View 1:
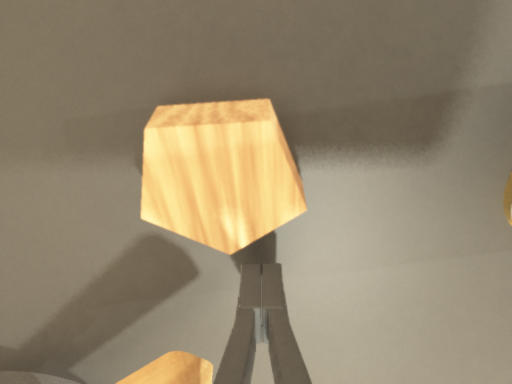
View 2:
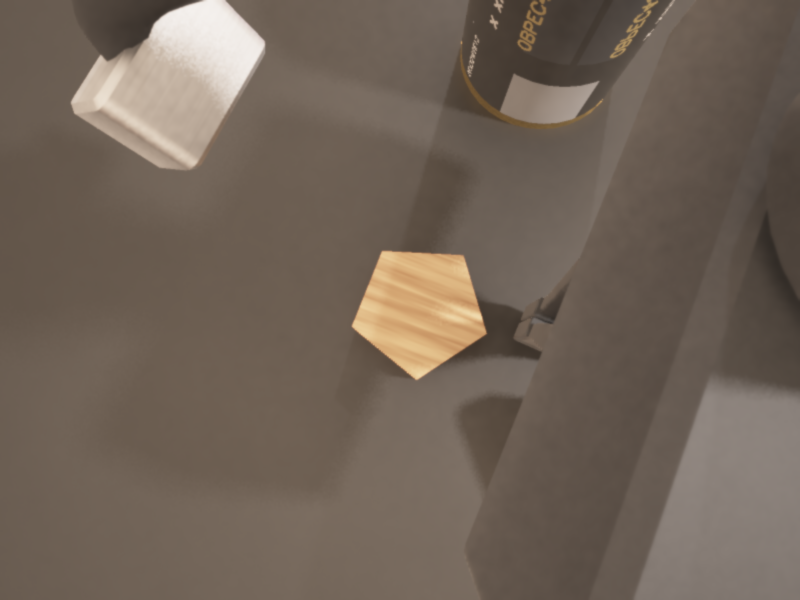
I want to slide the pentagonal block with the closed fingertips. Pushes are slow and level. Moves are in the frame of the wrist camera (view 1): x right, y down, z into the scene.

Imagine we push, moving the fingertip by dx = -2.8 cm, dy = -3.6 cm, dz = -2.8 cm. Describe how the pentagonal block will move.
It slides, and turns clockwise by about 50° (seen from above).

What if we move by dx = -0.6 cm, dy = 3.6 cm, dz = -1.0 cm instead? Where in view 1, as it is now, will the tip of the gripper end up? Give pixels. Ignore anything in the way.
[247, 380]

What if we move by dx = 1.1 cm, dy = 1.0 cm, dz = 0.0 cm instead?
[288, 305]

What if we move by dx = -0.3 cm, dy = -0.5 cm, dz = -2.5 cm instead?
[253, 287]
